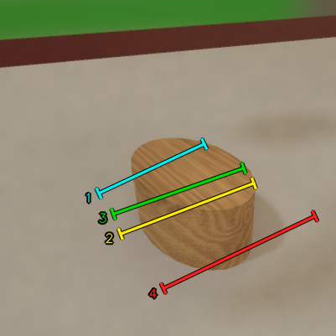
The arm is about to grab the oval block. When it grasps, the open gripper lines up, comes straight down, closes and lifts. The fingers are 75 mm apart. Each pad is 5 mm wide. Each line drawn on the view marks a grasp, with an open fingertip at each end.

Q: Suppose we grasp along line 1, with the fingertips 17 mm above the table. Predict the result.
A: A finger catches its edge, and pushes it aside.
